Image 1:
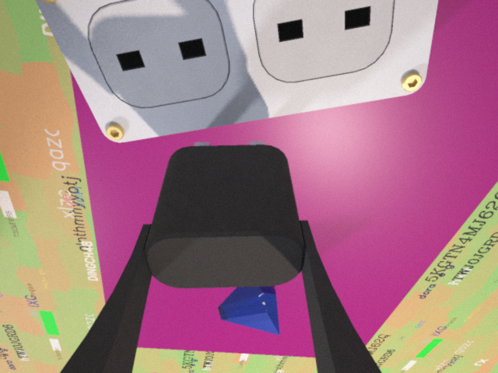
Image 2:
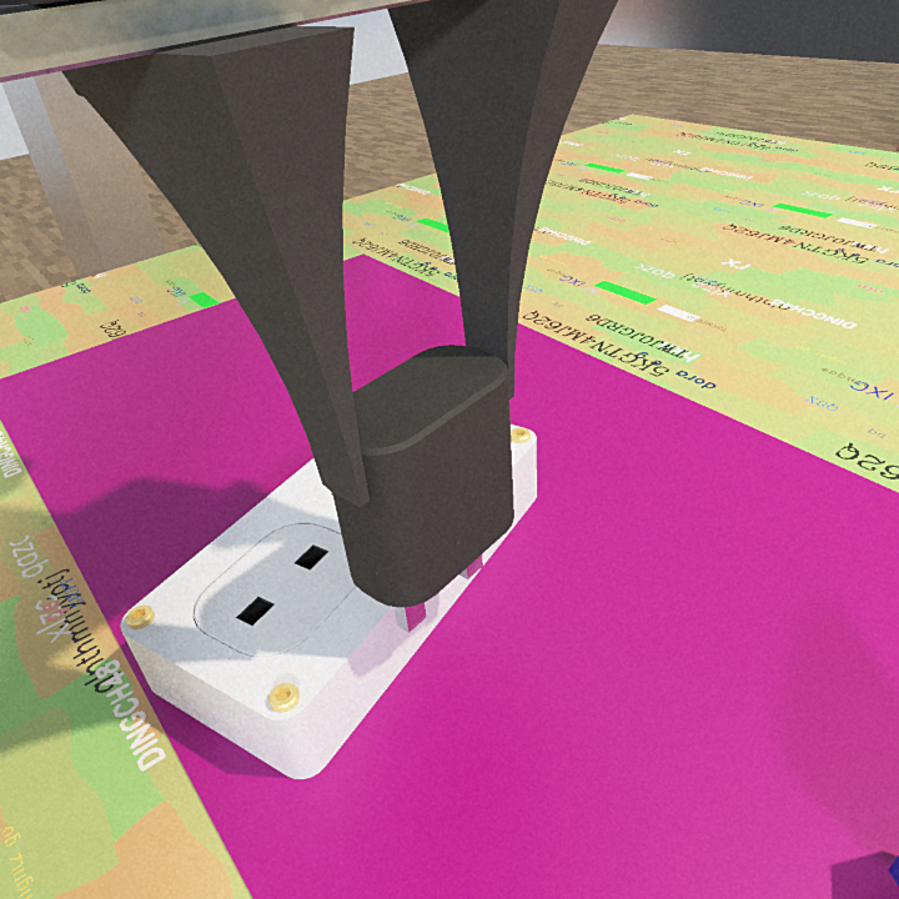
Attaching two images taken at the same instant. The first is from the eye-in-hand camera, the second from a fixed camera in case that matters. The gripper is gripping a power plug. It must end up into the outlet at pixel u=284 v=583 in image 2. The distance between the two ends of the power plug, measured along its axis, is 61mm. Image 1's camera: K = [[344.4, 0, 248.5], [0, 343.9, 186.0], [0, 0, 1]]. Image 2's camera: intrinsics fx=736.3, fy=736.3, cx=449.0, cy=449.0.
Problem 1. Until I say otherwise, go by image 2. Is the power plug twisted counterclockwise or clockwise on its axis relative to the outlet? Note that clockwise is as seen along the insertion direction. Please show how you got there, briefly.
Across its leading end, its midline runs from (403, 630) to (477, 564)
Matched to the outlet, that would run from (410, 634) to (470, 560)
So it's rolled about 9° clockwise
Answer: Clockwise
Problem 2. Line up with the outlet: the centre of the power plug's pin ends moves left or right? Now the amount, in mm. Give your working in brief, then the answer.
Leading end at (442, 595), outlet at (284, 583)
Gap along the axis ≈ 0.1 mm
Pushed straight in, it lands at (442, 596)
Its miss has a component of 151.1 px right
Scale that way ≈ 3.89 px/mm
Offset = 151.1 / 3.89 = 38.8 mm
Answer: Left, 38.8 mm
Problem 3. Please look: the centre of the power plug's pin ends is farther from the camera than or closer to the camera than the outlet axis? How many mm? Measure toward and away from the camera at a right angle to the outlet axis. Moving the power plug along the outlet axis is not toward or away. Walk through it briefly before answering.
Image 2: leading end at (442, 595), outlet at (284, 583)
Image 1: leading end at (229, 145), outlet at (161, 55)
Let g be the gap along the axis, d the offset away from image 2's camera, and s the offset to the right in image 2
s ≈ 38.8 mm
In image 2 it looks -15.7 mm out along the axis: 0.73 g + 0.68 d - 0.09 s = -15.7
In image 1 it looks 16.7 mm out along the axis: 0.37 g - 0.93 d - 0.01 s = 16.7
Solving: g = 0.3 mm, d = -18.3 mm
Answer: Closer, 18.3 mm
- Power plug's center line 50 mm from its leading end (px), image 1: (226, 234)
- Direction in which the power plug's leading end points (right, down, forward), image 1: [-0.03, -0.63, 0.77]
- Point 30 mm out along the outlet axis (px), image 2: (258, 495)
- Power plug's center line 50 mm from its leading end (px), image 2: (421, 434)
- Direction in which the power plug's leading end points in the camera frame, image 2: [0.08, 0.81, 0.58]
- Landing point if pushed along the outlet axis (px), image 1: (229, 145)
